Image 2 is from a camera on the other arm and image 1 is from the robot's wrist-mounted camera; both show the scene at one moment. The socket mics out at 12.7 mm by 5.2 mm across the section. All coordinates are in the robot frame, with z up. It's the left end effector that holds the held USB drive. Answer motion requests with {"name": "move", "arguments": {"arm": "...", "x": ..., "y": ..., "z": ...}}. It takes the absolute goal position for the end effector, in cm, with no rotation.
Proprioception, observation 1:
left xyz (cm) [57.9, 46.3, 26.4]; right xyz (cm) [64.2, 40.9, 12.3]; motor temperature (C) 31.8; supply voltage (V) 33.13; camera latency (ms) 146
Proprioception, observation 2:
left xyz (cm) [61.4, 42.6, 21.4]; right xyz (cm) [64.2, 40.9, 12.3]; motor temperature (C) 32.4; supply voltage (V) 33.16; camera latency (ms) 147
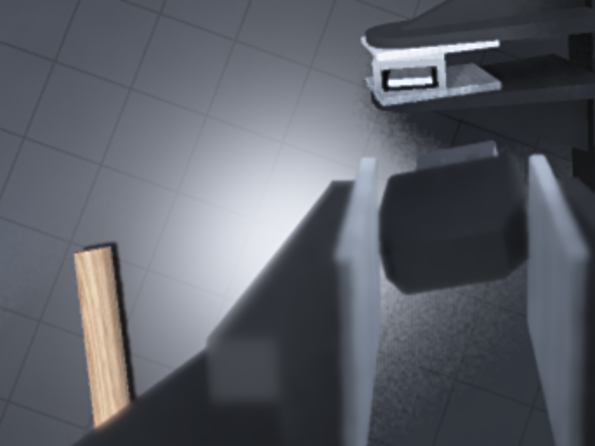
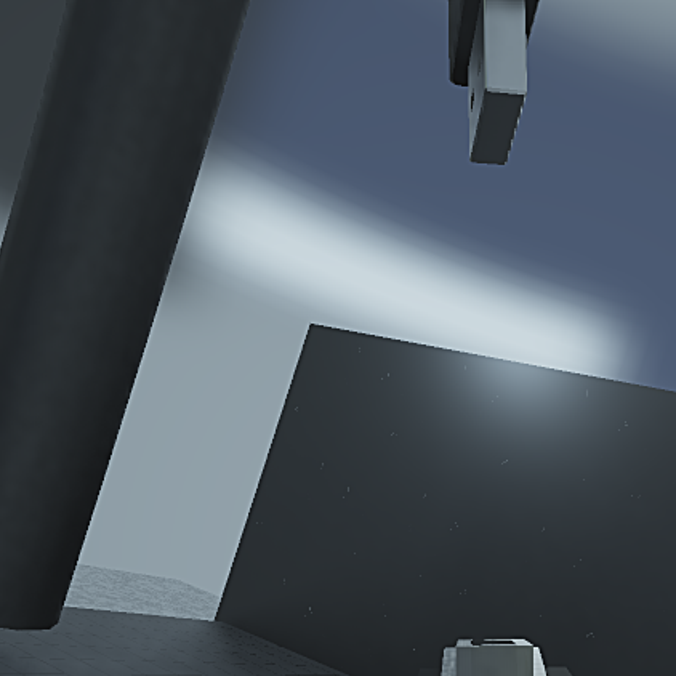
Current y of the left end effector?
42.6 cm
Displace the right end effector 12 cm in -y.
{"name": "move", "arguments": {"arm": "right", "x": 64.2, "y": 28.9, "z": 12.3}}
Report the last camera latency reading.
147 ms
